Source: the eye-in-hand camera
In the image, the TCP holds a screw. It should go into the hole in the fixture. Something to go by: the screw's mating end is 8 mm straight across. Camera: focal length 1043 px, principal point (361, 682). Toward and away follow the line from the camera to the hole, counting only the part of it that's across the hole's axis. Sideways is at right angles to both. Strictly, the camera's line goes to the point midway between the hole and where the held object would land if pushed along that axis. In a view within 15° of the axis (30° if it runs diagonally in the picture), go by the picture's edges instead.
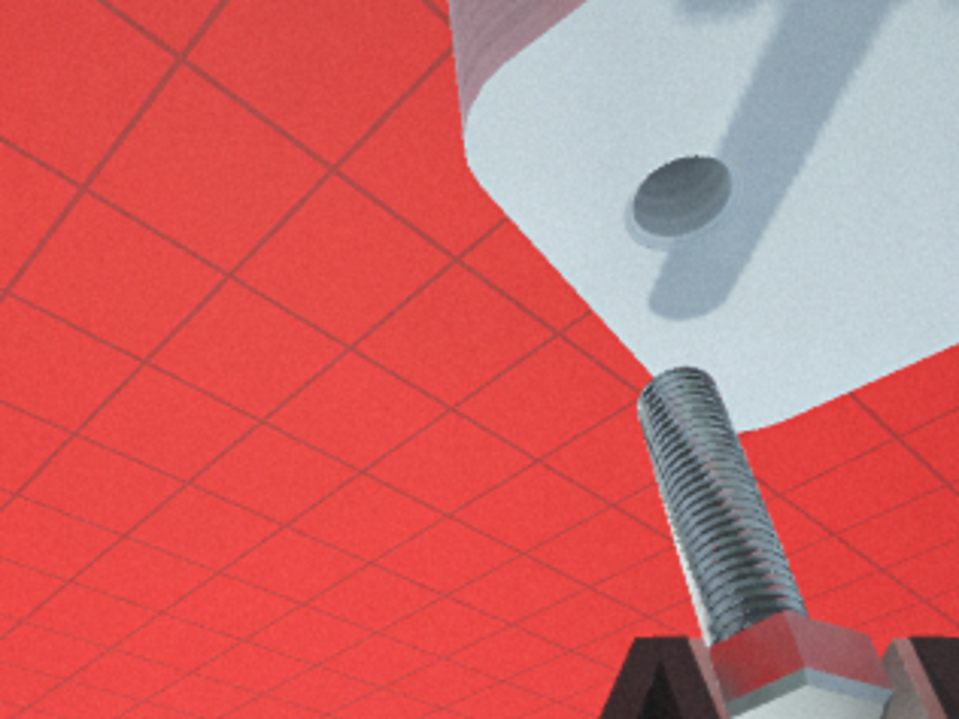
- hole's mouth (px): (683, 204)
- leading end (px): (676, 399)
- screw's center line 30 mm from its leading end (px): (751, 616)
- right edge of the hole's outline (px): (733, 187)
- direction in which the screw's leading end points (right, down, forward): [0.00, -0.75, 0.66]
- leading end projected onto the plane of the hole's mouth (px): (663, 335)
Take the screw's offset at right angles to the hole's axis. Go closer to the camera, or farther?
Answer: Closer.
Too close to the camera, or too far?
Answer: Too far.
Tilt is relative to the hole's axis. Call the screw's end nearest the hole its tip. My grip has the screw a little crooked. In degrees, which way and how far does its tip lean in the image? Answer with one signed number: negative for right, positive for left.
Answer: 5°
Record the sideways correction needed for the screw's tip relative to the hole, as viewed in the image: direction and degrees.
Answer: Right, 5°
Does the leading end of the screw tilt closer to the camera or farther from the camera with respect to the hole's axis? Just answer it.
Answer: farther
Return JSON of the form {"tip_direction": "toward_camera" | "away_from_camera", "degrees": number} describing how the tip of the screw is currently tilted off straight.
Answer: {"tip_direction": "away_from_camera", "degrees": 16}
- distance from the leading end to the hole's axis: 16.1 mm
